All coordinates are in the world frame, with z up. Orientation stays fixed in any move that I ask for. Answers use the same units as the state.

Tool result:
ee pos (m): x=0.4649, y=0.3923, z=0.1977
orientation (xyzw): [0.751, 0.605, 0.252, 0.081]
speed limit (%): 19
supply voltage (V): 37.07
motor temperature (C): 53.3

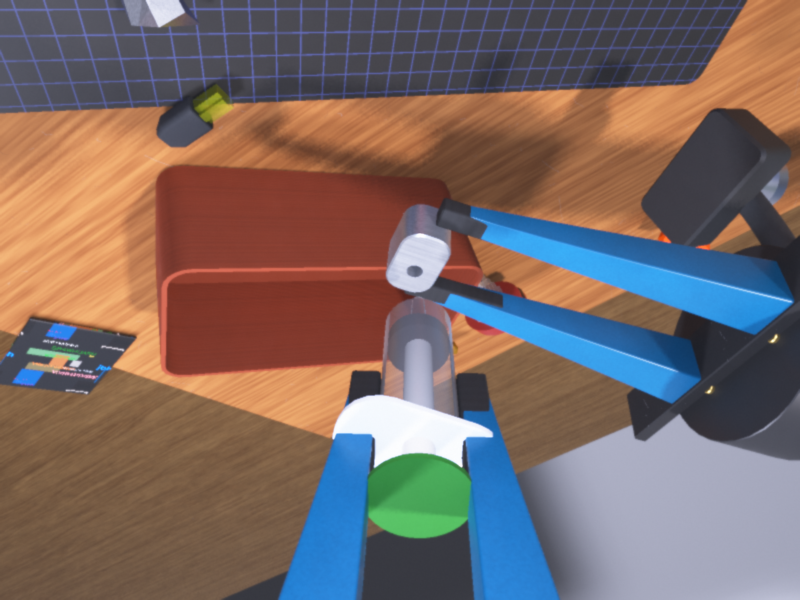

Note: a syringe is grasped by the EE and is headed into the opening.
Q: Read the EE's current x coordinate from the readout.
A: 0.4649
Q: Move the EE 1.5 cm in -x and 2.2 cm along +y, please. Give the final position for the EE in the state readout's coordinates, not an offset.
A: x=0.4499, y=0.4143, z=0.1977
